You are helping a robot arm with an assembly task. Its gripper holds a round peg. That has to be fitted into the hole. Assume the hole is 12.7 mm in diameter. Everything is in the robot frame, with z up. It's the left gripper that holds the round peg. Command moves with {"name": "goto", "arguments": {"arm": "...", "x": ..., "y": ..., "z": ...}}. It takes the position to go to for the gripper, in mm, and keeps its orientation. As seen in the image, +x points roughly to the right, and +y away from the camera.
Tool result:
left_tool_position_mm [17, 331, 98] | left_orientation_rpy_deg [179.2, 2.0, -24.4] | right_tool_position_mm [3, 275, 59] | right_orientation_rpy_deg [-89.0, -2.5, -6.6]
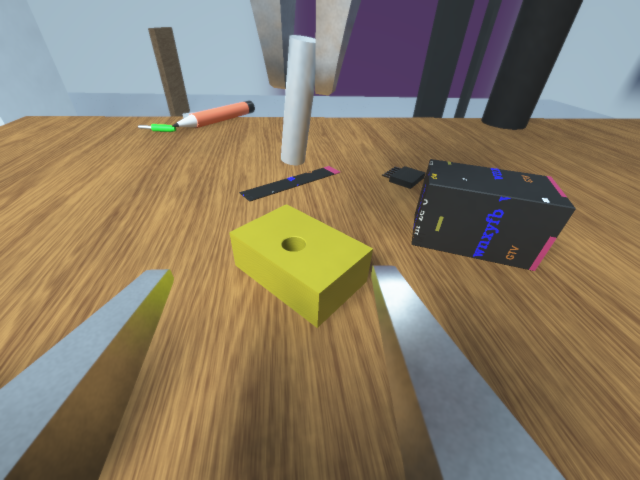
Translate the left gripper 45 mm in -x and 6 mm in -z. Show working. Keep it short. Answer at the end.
Now at [17, 331, 98]
Move by [-45, 0, -6]
x: 17 - 45 = -28
y: 331 + 0 = 331
z: 98 - 6 = 92
Answer: {"name": "goto", "arguments": {"arm": "left", "x": -28, "y": 331, "z": 92}}
